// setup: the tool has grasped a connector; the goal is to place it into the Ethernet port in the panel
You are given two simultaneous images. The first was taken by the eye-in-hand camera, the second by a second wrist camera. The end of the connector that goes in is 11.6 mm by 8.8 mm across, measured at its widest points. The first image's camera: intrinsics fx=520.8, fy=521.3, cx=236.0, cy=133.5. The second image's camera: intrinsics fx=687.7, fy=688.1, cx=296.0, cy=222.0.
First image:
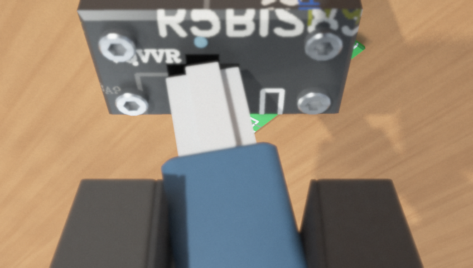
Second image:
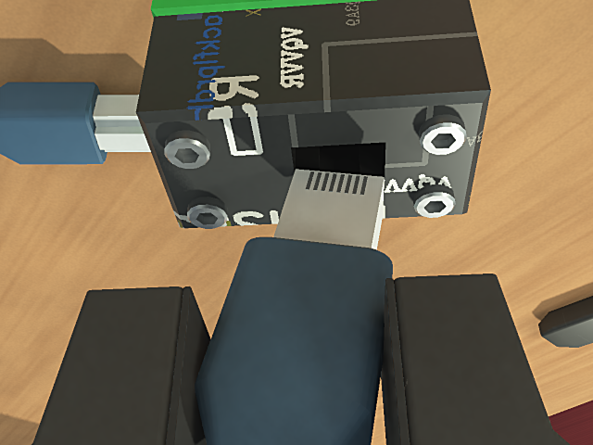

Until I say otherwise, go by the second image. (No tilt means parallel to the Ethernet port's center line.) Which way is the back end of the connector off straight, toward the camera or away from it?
Toward the camera, by 10°.
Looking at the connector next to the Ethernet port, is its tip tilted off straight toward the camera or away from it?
Its tip is tilted off away from the camera.
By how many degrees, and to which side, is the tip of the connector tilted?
11° to the right
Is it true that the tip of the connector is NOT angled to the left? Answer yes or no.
yes
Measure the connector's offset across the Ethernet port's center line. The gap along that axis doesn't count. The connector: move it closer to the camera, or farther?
Closer
